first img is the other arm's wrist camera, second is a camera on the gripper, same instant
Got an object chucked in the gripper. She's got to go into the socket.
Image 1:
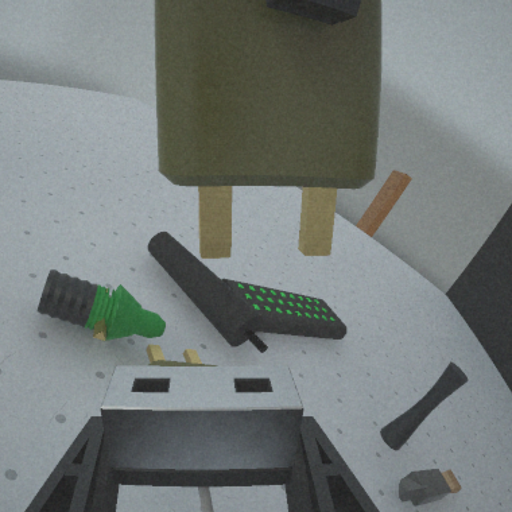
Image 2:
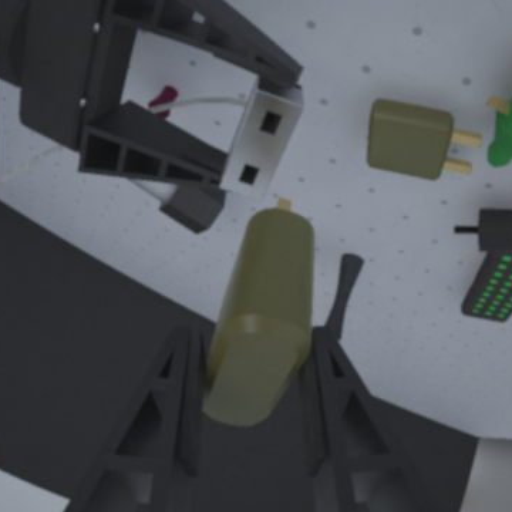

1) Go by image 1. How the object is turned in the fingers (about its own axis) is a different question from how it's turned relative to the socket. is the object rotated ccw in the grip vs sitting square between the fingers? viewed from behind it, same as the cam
no

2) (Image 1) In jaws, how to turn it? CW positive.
-15°

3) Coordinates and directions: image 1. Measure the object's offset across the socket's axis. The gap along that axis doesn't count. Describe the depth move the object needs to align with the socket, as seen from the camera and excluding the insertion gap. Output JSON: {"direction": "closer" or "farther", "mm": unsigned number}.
{"direction": "closer", "mm": 11.8}

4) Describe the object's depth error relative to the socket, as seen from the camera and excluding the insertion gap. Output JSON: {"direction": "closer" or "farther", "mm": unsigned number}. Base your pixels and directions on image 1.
{"direction": "farther", "mm": 11.8}

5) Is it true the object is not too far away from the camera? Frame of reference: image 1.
No

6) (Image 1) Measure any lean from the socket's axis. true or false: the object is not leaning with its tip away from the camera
false

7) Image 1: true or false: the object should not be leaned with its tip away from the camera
true

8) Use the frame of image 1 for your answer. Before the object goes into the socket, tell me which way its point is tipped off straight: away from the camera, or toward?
Away

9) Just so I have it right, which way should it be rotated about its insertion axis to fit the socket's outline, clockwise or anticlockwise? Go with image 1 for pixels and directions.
Clockwise

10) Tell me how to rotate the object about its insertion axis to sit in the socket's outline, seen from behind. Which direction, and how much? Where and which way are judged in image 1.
Clockwise, 5 degrees

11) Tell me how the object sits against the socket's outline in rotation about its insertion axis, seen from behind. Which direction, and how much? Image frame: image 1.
Counterclockwise, 5 degrees

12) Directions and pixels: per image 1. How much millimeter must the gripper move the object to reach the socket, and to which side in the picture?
12.7 mm to the left
